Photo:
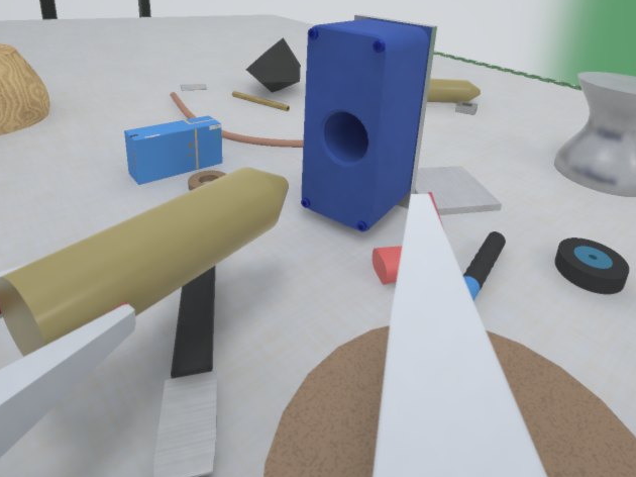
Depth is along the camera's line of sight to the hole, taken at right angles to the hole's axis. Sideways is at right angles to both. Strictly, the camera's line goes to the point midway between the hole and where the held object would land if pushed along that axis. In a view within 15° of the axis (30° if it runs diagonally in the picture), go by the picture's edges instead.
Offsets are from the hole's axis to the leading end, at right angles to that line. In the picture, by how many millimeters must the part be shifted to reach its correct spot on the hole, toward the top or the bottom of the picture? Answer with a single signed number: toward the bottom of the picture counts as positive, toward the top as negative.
-5.8 mm

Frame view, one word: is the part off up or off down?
down

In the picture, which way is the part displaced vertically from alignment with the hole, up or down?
Down
